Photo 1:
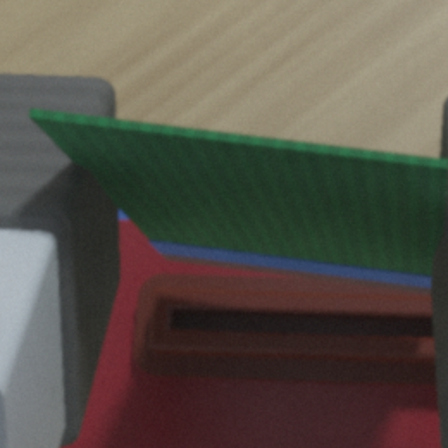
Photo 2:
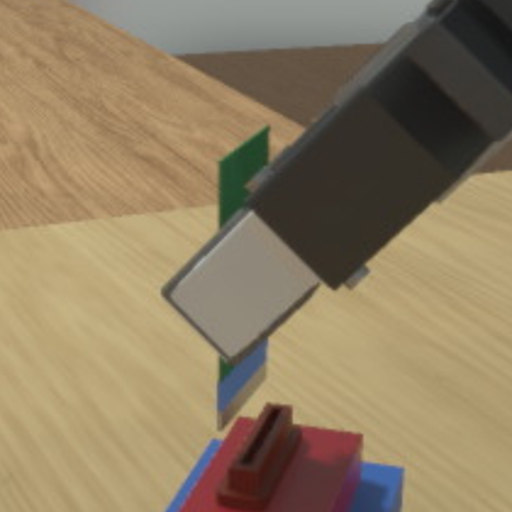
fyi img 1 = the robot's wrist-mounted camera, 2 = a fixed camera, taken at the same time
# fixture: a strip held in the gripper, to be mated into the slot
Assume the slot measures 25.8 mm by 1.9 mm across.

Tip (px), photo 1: (302, 272)
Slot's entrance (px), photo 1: (308, 322)
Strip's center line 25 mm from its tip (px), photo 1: (278, 222)
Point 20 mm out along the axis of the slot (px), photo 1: (301, 294)
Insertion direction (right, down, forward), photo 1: [0.00, 0.30, 0.95]
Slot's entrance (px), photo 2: (261, 433)
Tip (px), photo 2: (243, 403)
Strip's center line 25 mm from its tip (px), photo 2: (244, 281)
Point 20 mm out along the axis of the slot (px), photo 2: (264, 337)
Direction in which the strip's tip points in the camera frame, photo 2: [0.02, 0.94, 0.35]
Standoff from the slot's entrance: 6.1 mm
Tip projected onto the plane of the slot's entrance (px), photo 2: (242, 432)
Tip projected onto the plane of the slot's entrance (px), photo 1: (304, 282)

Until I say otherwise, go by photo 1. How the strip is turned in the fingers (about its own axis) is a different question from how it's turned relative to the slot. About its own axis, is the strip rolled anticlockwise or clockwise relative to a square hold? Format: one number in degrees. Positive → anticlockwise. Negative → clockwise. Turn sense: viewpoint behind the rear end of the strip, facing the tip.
-6

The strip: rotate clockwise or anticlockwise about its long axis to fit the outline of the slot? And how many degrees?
Anticlockwise, 6 degrees

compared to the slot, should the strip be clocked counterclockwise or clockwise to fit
counterclockwise

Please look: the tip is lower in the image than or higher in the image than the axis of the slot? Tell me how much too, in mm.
Higher, 3.8 mm

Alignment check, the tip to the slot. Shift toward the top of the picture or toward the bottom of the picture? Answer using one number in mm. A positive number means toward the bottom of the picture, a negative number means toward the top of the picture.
3.8

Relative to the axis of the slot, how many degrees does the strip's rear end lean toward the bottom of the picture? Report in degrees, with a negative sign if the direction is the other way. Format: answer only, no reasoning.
0

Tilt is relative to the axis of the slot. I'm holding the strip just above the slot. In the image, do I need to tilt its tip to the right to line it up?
No

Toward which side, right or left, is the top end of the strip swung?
left

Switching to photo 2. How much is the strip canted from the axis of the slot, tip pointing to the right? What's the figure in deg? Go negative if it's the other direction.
1
